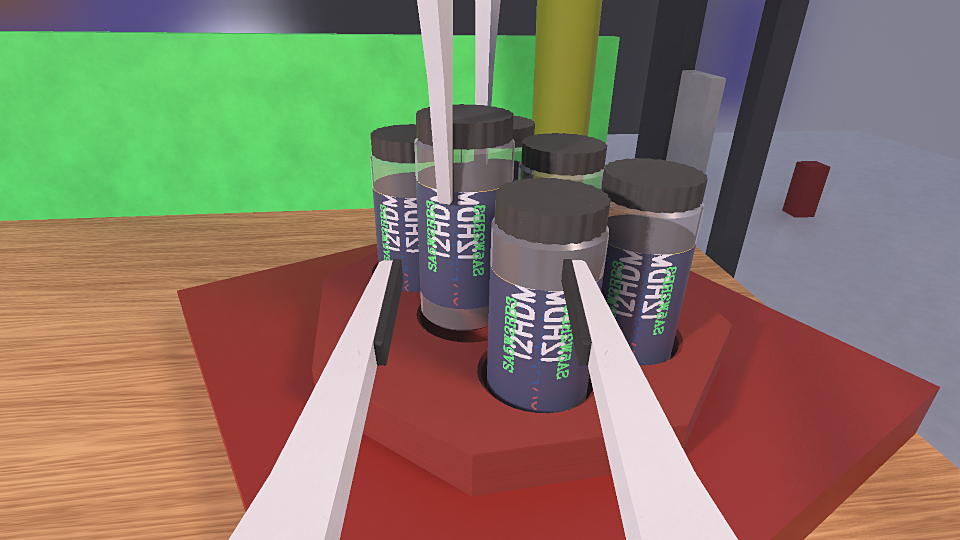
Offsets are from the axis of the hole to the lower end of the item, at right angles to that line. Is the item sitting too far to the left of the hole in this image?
Yes
